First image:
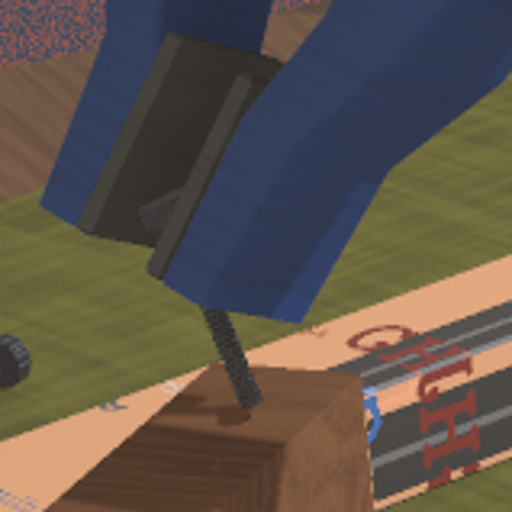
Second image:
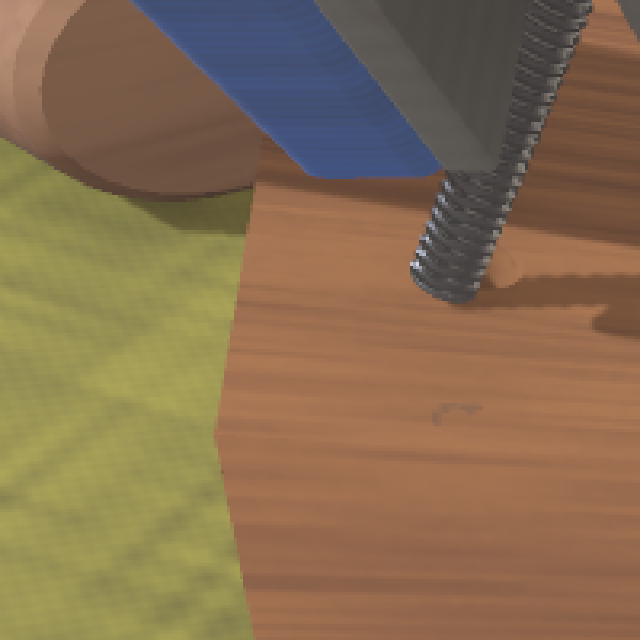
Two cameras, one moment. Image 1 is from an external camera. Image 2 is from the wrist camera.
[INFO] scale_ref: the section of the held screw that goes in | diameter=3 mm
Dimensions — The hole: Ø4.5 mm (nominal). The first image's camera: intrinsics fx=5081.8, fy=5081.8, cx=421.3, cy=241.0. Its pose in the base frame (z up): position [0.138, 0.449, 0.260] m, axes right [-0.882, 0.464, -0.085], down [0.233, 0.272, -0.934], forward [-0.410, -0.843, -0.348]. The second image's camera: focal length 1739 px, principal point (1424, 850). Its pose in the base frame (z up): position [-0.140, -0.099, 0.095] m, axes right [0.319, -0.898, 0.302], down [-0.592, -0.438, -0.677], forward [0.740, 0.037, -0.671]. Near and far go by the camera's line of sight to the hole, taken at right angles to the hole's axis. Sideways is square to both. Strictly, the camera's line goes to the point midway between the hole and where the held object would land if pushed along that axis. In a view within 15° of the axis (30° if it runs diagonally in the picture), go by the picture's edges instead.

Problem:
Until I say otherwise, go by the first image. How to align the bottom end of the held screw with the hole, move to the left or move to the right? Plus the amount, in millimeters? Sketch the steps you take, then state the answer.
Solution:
Bottom at (252, 404), hole at (231, 418)
Gap along the axis ≈ 0.6 mm
Pushed straight in, it lands at (252, 409)
Its miss has a component of 22.1 px to the right
Scale that way ≈ 8.81 px/mm
Offset = 22.1 / 8.81 = 2.5 mm
=> Left, 2.5 mm

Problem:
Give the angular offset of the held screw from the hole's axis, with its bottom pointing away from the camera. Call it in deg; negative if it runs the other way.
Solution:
-12

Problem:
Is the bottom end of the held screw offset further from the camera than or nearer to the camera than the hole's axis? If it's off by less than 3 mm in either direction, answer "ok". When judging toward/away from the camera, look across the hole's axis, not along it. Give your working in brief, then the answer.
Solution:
The first image: bottom at (252, 404), hole at (231, 418)
The second image: bottom at (441, 283), hole at (473, 264)
Let g be the gap along the axis, d the offset away from the first image's camera, and s the offset to the right in the first image
s ≈ 2.5 mm
In the first image it looks 1.3 mm out along the axis: 0.93 g + 0.38 d = 1.3
In the second image it looks -1.0 mm out along the axis: 0.86 g - 0.46 d - 0.22 s = -1.0
Solving: g = 0.6 mm, d = 2.0 mm
=> ok

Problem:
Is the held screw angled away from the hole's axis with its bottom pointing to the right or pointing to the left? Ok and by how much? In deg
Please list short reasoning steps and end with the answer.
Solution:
Bottom at (252, 404)
20 mm back along its center line: (186, 243)
If it were straight, that would be at (235, 240)
The difference has a component of 48.7 px to the left
At about 8.88 px/mm, that's 48.7 / 8.88 = 5.5 mm
Its top leans asin(5.5 / 20) = 16° that way, so its bottom points to the right
=> Right, 16°

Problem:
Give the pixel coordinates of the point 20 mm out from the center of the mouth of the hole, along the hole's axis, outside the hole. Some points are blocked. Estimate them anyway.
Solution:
(214, 253)

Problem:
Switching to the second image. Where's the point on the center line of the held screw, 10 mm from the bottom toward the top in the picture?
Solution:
(510, 108)

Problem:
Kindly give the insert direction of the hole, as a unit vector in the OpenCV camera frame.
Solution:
[-0.30, 0.68, 0.67]

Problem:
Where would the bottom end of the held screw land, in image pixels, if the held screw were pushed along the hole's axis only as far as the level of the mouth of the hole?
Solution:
(442, 294)

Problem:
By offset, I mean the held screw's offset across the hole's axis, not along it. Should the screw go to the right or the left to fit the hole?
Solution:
It should go to the right.

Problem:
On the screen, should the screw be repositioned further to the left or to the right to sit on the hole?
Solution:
It should be repositioned further to the right.
